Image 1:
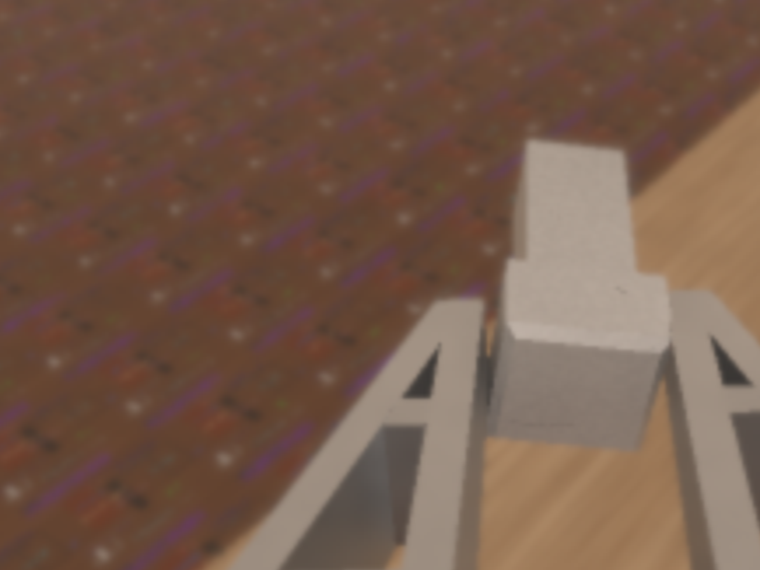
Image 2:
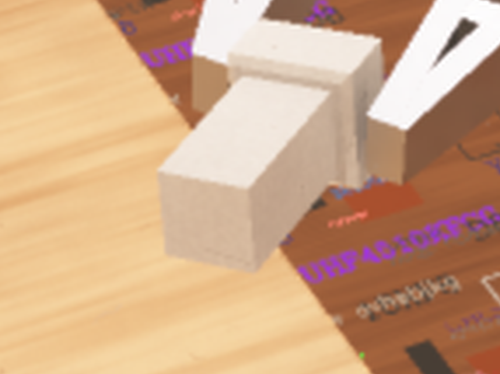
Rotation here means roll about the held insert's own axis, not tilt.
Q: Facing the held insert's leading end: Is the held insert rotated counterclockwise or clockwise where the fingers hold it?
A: Counterclockwise

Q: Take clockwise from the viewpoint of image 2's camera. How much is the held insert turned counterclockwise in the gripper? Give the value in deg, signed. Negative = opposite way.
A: 11

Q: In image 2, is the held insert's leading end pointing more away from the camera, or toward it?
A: Toward

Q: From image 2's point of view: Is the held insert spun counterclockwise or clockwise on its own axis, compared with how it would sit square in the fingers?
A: Counterclockwise
